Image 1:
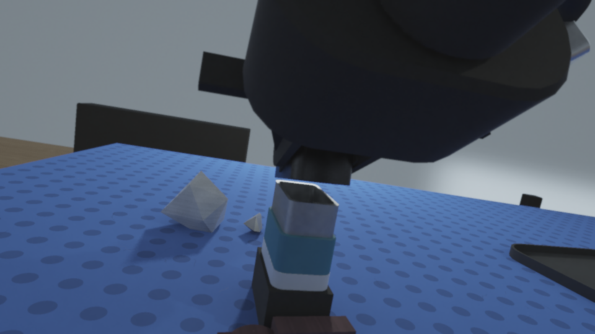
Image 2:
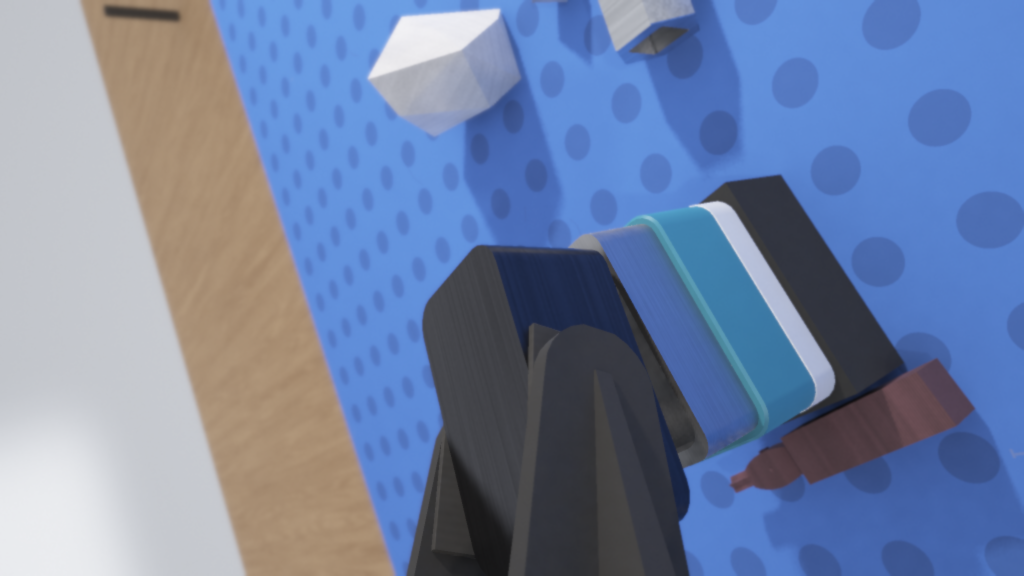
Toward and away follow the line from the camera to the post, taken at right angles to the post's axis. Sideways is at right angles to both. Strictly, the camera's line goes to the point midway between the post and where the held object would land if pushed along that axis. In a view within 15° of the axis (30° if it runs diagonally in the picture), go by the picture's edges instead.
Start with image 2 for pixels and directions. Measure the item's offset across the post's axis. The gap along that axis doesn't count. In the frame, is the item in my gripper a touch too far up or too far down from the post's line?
down
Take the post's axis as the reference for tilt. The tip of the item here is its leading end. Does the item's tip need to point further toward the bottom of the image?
No
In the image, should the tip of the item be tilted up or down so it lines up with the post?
up
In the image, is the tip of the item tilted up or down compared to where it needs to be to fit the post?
down
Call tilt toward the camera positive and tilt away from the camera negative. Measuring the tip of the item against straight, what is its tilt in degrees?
+2°
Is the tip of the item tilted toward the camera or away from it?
toward
